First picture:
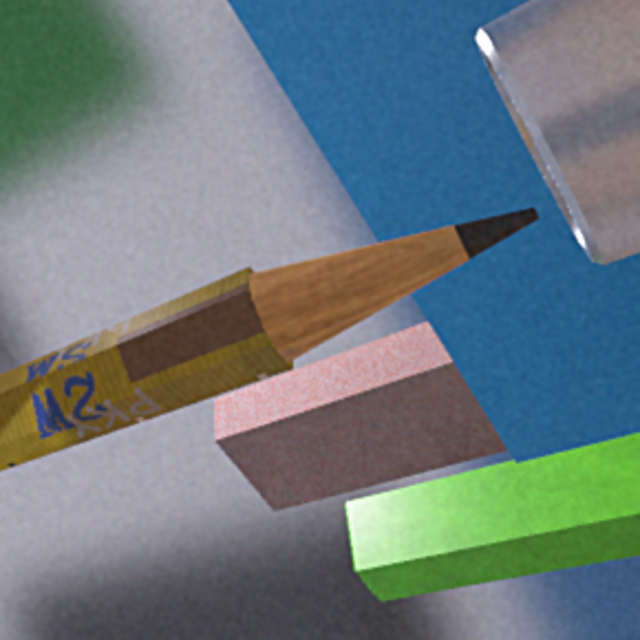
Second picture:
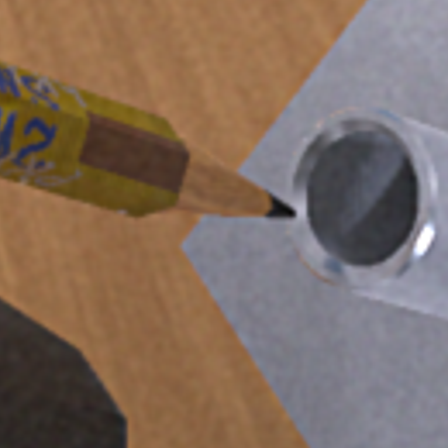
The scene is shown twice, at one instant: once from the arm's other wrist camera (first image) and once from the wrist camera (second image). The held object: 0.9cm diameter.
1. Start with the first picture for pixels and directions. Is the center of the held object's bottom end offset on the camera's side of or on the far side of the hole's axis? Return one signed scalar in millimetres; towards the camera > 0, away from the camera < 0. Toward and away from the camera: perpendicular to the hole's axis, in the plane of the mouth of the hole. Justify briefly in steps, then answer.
The first picture: leading end at [536, 213], hole at [532, 148]
The second picture: leading end at [292, 213], hole at [353, 195]
Let g be the gap along the axis, d the offset away from the first picture's camera, and s the offset downward in the first picture
s ≈ 3.9 mm
In the first picture it looks 1.4 mm out along the axis: 1.0 g + 0.03 d = 1.4
In the second picture it looks 4.6 mm out along the axis: 0.66 g + 0.75 d + 0.1 s = 4.6
Solving: g = 1.3 mm, d = 4.5 mm
=> -4.5

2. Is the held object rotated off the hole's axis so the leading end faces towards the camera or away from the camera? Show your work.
Leading end at [536, 213]
30 mm back along its center line: [142, 367]
If it were straight, that would be at [151, 370]
The difference has a component of 7.3 px towards the camera
At about 4.54 px/mm, that's 7.3 / 4.54 = 1.6 mm
Its back end leans asin(1.6 / 30) = 3° that way, so its leading end points away from the camera
=> Away

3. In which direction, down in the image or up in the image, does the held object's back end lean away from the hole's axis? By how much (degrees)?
Up, 1°
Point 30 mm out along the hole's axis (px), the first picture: [126, 332]
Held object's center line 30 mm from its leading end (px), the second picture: [51, 135]
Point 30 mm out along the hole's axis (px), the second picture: [96, 113]
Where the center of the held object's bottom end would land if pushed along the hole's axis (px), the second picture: [302, 216]
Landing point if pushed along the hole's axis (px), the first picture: [558, 203]
